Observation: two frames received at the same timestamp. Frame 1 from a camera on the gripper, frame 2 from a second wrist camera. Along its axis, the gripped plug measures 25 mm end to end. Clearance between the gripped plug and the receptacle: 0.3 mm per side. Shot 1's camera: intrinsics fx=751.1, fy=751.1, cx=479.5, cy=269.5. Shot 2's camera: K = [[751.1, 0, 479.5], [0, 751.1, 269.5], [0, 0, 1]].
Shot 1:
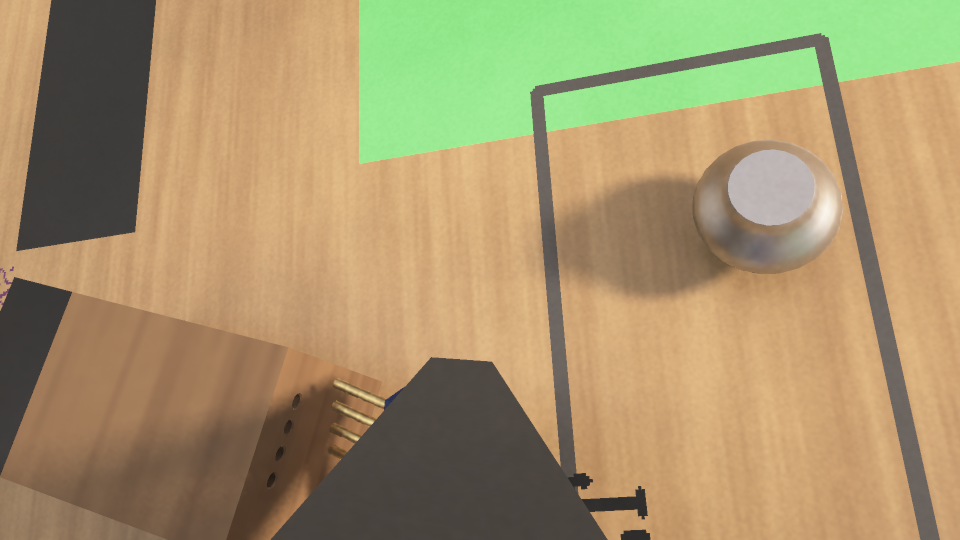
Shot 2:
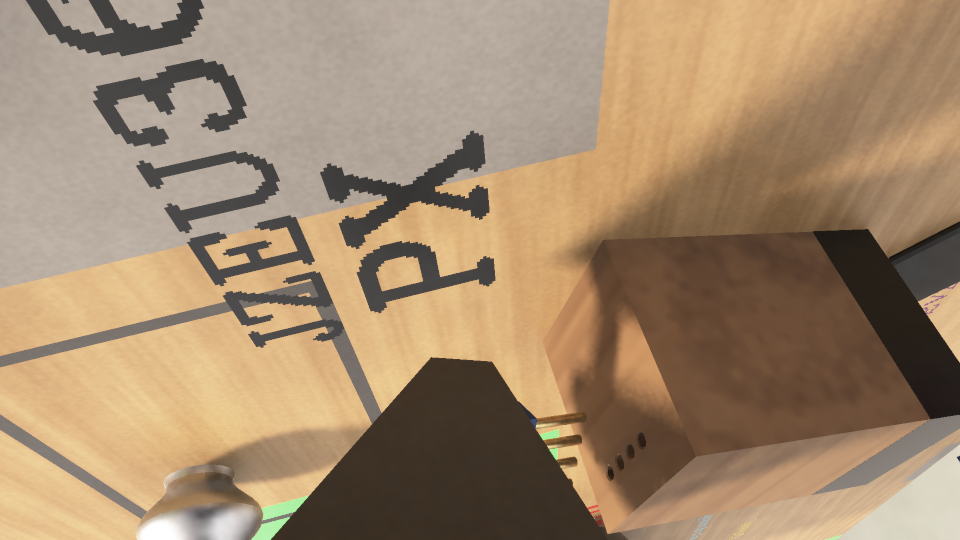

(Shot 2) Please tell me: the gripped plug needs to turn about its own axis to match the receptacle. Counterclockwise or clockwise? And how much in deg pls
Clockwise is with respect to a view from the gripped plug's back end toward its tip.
Clockwise, 33 deg
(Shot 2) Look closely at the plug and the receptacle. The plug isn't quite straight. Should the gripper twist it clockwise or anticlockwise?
clockwise
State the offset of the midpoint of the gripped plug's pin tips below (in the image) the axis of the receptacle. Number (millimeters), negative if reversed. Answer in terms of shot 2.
-2
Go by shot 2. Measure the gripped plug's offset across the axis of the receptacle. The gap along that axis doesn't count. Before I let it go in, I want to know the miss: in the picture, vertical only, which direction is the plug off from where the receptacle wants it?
Up
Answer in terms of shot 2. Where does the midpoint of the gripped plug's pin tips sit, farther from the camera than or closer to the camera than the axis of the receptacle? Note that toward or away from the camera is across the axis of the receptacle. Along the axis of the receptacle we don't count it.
Farther
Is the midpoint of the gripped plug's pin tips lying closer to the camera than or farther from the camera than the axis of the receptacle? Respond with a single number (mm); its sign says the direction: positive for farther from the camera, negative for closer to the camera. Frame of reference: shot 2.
+6
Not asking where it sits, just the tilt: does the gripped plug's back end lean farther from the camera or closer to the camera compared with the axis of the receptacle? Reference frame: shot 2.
Closer
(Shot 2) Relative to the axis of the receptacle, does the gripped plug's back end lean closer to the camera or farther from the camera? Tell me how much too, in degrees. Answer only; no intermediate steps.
Closer, 8 deg
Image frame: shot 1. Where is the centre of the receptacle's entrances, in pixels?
(284, 440)
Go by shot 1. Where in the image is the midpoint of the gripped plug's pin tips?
(333, 416)
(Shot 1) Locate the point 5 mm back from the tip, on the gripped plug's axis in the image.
(363, 430)
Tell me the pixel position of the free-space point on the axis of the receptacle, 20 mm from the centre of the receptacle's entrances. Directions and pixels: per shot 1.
(422, 482)
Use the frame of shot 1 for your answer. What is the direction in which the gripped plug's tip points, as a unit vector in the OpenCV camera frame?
[-0.87, -0.28, 0.40]
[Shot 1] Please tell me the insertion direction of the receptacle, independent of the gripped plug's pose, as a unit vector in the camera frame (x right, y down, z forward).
[-0.93, -0.19, 0.31]
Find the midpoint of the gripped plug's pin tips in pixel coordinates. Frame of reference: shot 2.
(577, 450)
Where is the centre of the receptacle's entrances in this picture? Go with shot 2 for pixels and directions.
(624, 457)
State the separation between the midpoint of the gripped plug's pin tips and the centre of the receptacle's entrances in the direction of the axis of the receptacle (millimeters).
4 mm
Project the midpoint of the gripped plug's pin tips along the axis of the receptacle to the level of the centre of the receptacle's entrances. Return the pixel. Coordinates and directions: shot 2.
(602, 446)
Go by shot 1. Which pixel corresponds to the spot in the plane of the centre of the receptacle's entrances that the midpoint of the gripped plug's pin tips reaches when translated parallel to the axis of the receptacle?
(308, 409)
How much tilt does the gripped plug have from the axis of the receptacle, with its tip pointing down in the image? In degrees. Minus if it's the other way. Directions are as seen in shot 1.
-7
